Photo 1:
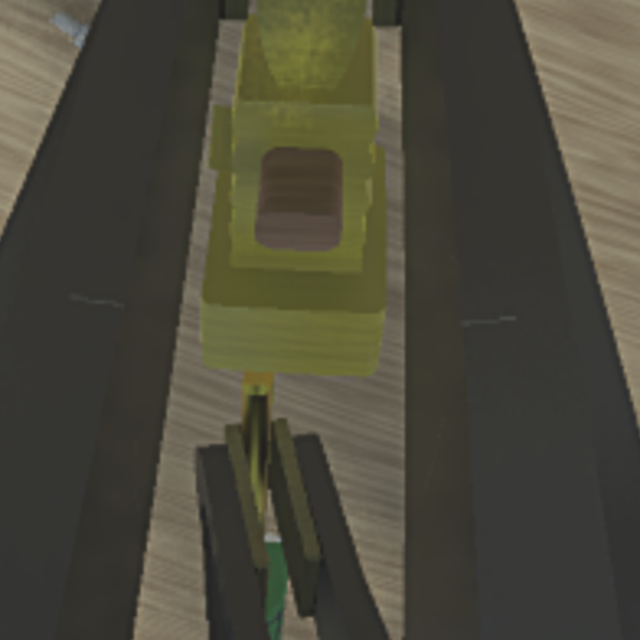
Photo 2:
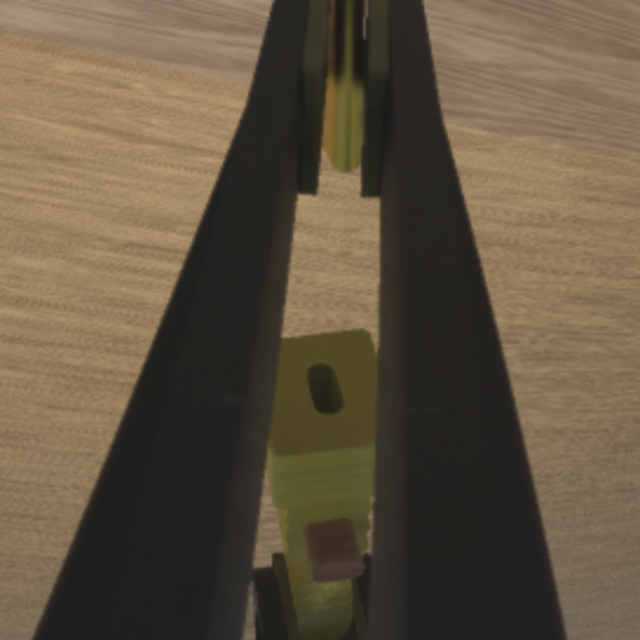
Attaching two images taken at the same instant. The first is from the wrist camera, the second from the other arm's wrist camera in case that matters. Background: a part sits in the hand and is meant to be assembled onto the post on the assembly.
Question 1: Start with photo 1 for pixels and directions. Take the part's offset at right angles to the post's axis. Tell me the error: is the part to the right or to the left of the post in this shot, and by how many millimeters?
To the right, 3.1 millimeters
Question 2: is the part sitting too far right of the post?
yes
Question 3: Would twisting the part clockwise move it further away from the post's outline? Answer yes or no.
No
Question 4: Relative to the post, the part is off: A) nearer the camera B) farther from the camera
A
